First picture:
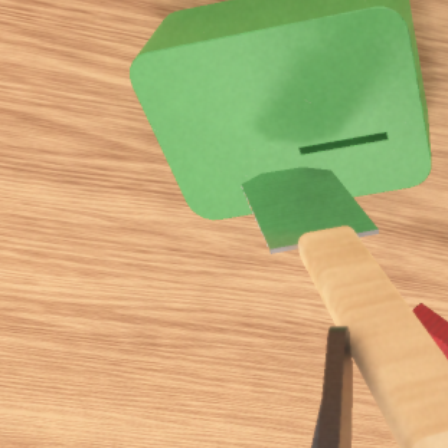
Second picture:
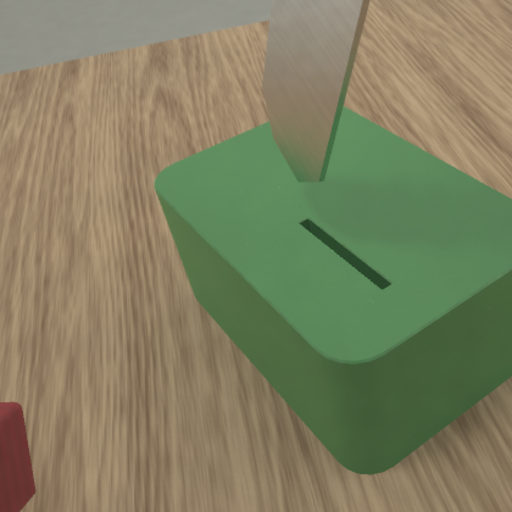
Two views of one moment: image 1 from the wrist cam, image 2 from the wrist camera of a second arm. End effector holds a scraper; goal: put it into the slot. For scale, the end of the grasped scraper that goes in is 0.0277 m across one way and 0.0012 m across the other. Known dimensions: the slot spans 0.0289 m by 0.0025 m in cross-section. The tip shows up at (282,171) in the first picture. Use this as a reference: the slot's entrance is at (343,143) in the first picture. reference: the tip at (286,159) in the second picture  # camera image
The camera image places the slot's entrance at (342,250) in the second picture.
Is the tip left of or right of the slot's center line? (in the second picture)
left
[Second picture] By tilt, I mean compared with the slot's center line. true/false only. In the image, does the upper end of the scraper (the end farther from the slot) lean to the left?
false
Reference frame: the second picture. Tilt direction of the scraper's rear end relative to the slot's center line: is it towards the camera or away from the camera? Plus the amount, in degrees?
15° towards
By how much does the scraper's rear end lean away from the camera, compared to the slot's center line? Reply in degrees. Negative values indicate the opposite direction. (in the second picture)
-15
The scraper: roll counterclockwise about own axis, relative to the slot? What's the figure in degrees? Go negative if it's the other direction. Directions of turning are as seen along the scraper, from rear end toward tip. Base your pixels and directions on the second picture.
-9
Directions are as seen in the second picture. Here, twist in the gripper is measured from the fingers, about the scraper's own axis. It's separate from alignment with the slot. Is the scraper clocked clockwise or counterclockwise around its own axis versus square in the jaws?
counterclockwise
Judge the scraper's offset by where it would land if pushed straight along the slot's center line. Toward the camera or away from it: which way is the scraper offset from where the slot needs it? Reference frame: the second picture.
Away
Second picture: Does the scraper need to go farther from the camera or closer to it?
Closer to the camera, by 16.7 mm.
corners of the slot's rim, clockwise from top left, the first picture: (299,148), (386,132), (387,139), (301,155)
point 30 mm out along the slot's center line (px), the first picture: (337,191)
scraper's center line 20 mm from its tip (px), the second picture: (300,83)
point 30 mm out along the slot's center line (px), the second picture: (325,120)
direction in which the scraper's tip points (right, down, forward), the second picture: [-0.20, 0.54, 0.82]
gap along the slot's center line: 13.2 mm
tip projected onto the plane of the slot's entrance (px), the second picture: (296,210)
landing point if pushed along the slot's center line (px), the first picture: (287,151)
